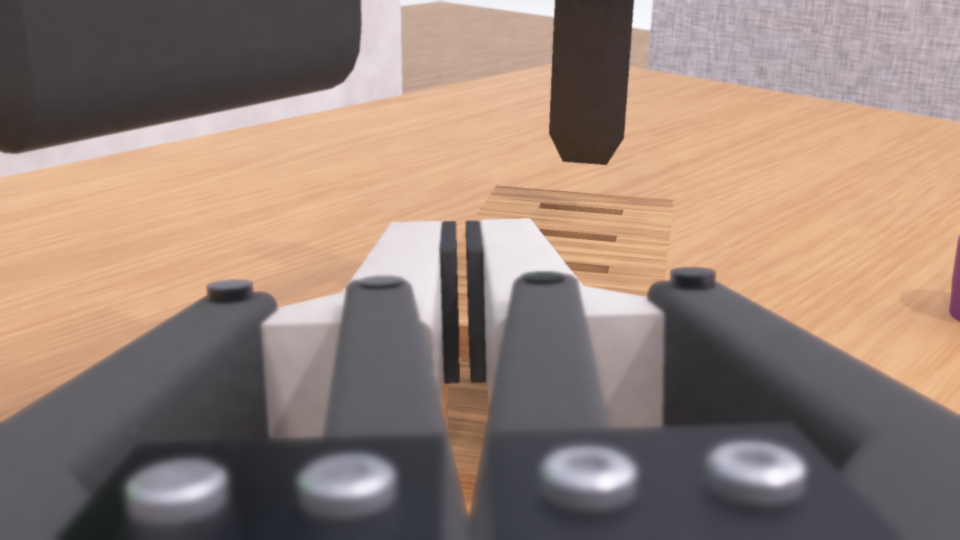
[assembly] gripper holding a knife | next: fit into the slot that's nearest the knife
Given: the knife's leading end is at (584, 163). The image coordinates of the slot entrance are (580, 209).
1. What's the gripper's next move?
It's lined up and straight, so push it straight in.
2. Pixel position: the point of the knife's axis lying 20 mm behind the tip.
(588, 92)
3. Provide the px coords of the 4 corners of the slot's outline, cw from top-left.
(540, 202), (623, 209), (622, 215), (537, 208)
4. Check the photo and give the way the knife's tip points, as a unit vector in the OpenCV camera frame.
[-0.02, 0.92, 0.38]
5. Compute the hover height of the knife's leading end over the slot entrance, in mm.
14
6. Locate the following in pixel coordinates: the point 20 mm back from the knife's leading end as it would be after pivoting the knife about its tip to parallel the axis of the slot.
(588, 92)
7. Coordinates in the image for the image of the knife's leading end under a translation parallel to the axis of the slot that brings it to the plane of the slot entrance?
(581, 210)
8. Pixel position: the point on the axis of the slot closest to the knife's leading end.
(583, 162)
